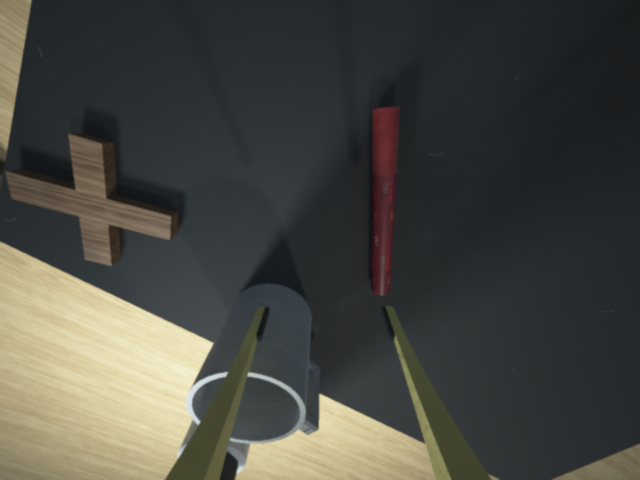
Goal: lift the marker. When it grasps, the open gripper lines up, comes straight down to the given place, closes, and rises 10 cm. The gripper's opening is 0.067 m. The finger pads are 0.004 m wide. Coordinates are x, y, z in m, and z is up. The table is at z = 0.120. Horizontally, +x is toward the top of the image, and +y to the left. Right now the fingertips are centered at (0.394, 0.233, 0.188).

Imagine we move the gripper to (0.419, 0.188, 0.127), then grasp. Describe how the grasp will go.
It's held firmly, and lifts cleanly.
